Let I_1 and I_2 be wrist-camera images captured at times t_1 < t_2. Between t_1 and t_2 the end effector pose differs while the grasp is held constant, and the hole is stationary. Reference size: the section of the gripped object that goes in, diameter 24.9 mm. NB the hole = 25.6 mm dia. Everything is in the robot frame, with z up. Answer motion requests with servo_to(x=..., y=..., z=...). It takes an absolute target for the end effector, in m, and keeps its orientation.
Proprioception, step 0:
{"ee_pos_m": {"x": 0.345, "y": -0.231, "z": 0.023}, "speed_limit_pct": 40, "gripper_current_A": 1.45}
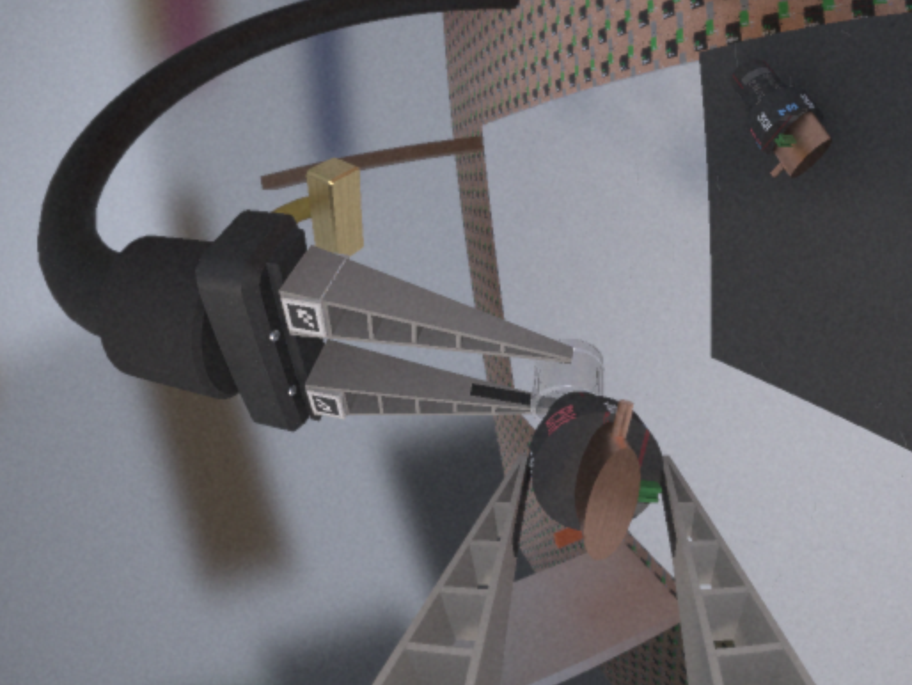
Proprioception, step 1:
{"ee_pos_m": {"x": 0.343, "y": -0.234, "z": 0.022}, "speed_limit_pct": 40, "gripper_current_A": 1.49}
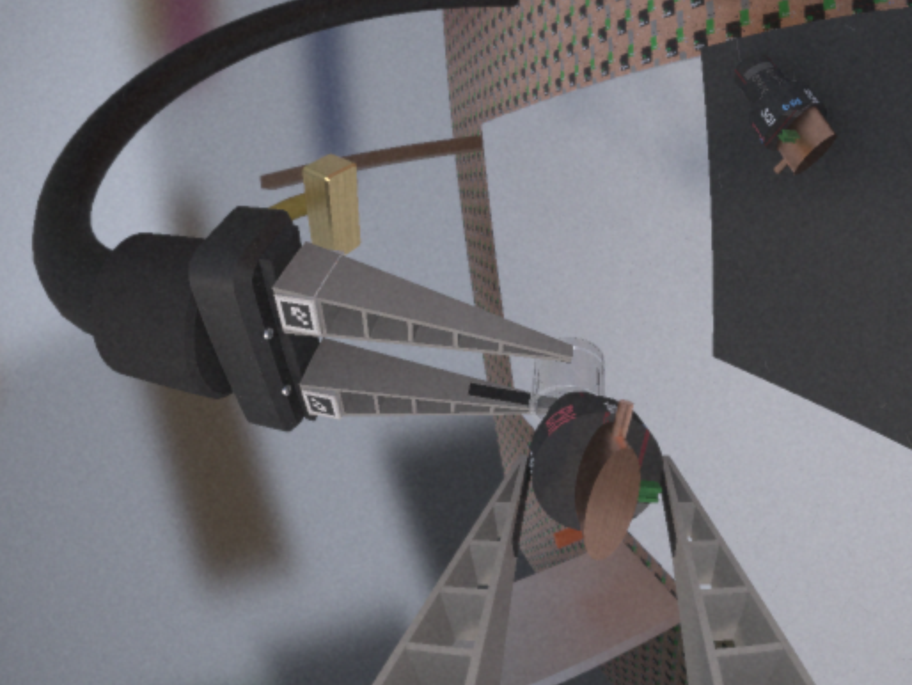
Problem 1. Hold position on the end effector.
servo_to(x=0.343, y=-0.234, z=0.022)

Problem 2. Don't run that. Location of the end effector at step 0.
{"x": 0.345, "y": -0.231, "z": 0.023}
